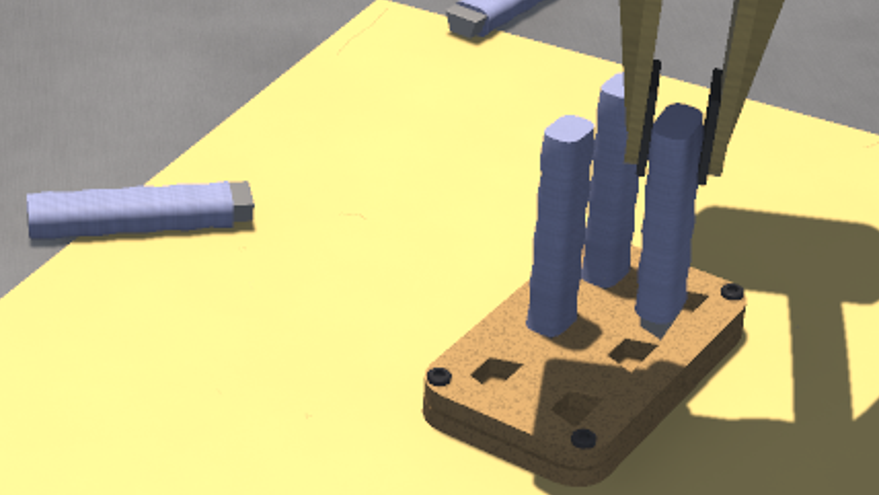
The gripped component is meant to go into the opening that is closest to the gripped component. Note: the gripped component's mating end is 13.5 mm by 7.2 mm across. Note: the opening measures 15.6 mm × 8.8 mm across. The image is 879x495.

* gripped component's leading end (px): [659, 321]
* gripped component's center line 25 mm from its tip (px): [665, 249]
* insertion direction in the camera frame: [-0.02, 0.87, 0.50]
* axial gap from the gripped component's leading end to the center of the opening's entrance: 15.1 mm
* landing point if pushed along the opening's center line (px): [653, 368]

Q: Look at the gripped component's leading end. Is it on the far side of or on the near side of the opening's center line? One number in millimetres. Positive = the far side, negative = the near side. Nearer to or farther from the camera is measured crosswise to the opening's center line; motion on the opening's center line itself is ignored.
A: -6.1

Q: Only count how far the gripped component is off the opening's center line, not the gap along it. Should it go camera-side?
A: No.

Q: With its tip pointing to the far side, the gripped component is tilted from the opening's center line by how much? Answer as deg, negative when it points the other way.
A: 9.3

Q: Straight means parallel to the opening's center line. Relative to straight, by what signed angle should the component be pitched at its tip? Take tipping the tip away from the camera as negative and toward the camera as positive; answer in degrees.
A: +9.3°

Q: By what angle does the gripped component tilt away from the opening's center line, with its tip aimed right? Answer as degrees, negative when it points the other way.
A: 1.2
